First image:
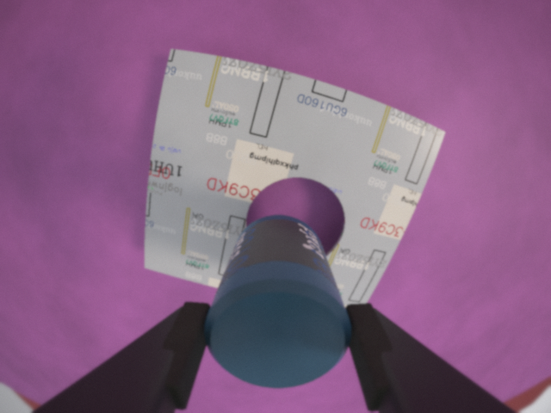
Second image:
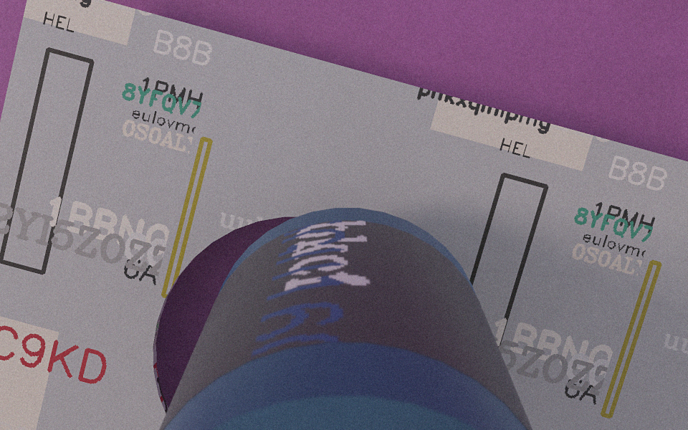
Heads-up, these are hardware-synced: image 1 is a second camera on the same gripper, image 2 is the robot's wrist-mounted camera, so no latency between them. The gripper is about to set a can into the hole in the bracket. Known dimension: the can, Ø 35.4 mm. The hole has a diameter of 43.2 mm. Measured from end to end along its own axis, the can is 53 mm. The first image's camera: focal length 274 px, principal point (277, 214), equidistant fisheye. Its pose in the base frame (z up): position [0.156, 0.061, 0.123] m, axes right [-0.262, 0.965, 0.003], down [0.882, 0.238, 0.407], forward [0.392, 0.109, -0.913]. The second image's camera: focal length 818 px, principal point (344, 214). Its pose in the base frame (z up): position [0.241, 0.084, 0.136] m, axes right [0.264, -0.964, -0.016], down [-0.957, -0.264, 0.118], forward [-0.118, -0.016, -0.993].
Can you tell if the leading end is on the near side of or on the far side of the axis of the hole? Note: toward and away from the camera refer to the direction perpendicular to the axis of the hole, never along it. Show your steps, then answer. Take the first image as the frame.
The first image: leading end at (278, 255), hole at (296, 225)
The second image: leading end at (347, 331), hole at (297, 360)
Let g be the gap along the axis, d the offset away from the first image's camera, and s the offset to the right in the first image
s ≈ -8.2 mm
In the first image it looks 11.0 mm out along the axis: 0.45 g + 0.89 d + 0.07 s = 11.0
In the second image it looks -5.2 mm out along the axis: 0.3 g - 0.91 d + 0.3 s = -5.2
Solving: g = 12.0 mm, d = 7.0 mm
Final answer: Far side

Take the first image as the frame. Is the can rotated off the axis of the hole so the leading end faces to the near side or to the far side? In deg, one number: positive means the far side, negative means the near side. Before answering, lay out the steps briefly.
If it were straight, the can would be seen about 33° from end-on
It's seen about 24° from end-on
Its rear end leans 33 - 24 = 9° to the near side, so its leading end points to the far side
Final answer: 9
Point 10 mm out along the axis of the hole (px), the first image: (297, 236)
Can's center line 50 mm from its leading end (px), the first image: (277, 338)
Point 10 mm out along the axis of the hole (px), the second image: (291, 381)
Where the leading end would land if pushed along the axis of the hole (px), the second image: (348, 310)
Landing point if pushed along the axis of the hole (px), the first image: (278, 241)

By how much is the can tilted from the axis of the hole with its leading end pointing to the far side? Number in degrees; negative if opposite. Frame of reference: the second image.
-8

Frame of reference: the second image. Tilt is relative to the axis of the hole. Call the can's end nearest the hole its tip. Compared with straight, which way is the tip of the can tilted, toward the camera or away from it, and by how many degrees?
Toward the camera, 8°

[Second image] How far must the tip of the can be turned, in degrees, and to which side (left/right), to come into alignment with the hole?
2 degrees, right

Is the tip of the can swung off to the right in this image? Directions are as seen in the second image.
No.
